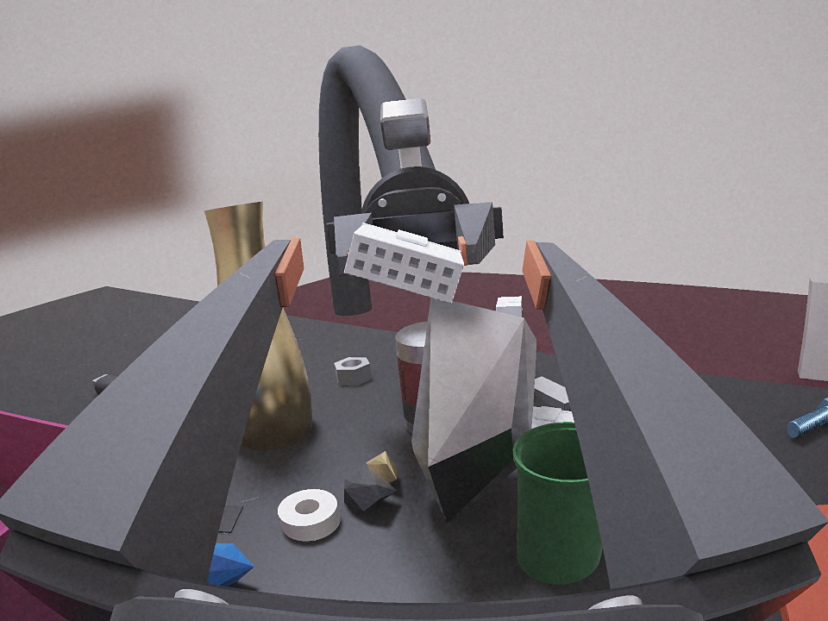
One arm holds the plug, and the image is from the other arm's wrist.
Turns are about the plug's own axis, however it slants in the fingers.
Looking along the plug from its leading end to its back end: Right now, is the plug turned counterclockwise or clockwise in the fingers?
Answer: Clockwise
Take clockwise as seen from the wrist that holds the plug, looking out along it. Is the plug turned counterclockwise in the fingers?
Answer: Yes
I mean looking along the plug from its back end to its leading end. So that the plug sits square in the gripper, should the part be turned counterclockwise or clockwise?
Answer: Clockwise
